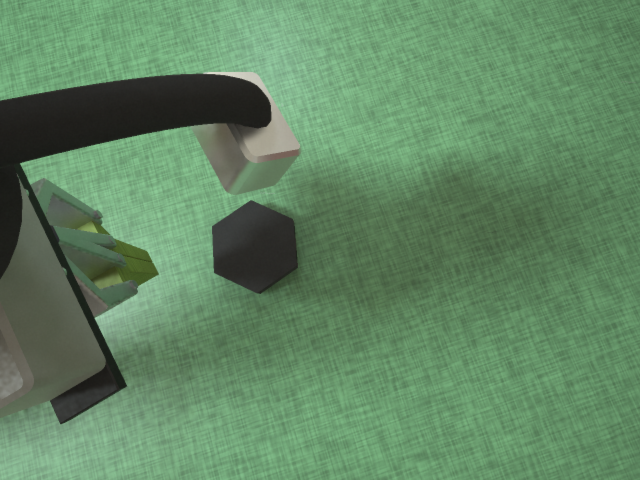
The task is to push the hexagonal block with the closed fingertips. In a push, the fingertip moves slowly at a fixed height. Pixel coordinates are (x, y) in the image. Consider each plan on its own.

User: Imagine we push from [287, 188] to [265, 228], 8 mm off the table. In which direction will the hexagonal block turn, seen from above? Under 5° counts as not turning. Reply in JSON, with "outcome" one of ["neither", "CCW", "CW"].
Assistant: {"outcome": "neither"}

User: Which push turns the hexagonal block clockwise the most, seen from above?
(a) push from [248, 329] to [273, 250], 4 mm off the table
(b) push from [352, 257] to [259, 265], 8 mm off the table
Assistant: (b)
